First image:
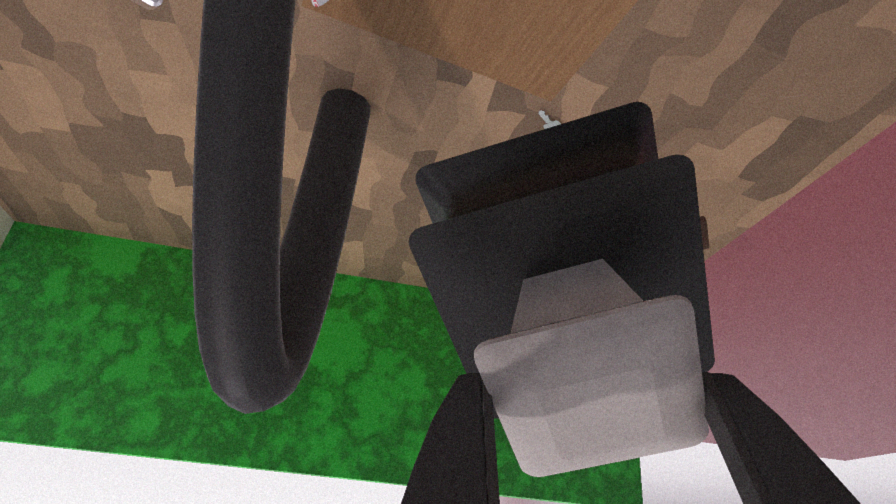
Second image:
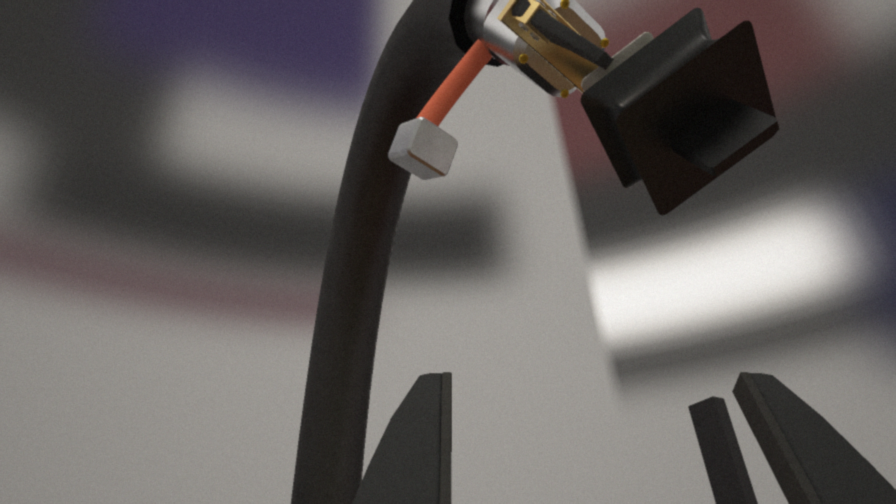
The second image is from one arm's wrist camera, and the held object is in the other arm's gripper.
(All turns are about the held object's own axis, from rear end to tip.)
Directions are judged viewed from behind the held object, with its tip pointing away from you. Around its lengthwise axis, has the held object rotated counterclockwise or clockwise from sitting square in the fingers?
Counterclockwise

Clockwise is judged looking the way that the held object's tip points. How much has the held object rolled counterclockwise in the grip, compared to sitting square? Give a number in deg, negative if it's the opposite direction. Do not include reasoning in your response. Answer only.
+18

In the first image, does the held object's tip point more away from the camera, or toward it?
Away
